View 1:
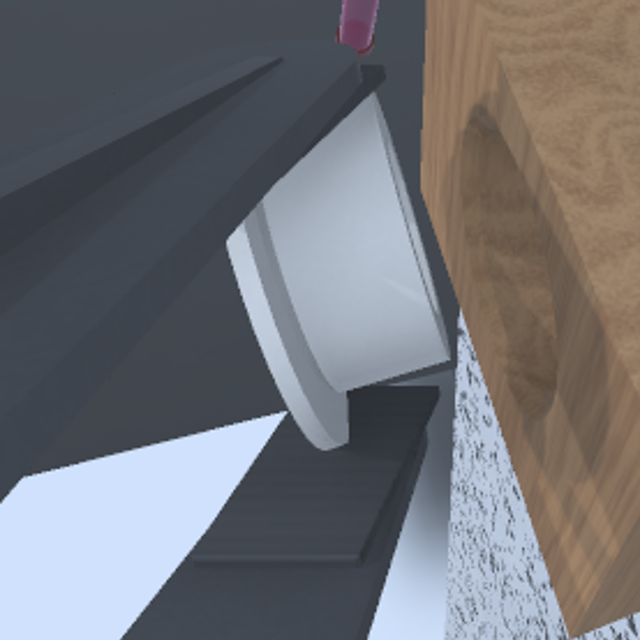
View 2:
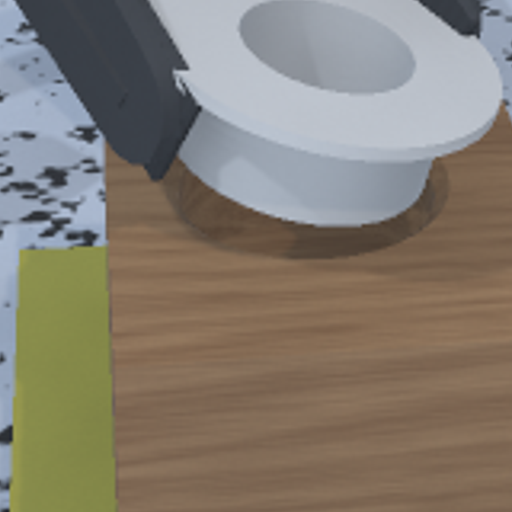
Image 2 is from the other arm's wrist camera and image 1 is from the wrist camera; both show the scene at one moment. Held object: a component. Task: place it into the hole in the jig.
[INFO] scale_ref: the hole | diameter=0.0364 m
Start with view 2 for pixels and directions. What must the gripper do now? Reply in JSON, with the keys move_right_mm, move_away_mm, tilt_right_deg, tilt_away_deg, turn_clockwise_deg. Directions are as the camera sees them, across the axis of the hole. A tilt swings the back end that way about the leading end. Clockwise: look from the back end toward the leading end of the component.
{"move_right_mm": 1.3, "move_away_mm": 7.8, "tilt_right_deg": -12, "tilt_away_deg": 1, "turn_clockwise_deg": 0}
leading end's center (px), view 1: (412, 225)
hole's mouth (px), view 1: (503, 268)
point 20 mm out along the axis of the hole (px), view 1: (341, 302)
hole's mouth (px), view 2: (308, 177)
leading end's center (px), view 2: (299, 147)
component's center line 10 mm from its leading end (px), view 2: (316, 85)
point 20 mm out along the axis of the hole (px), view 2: (312, 54)
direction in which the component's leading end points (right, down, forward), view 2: [-0.29, 0.84, 0.45]
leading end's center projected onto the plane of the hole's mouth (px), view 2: (297, 207)
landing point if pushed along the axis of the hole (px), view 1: (488, 212)
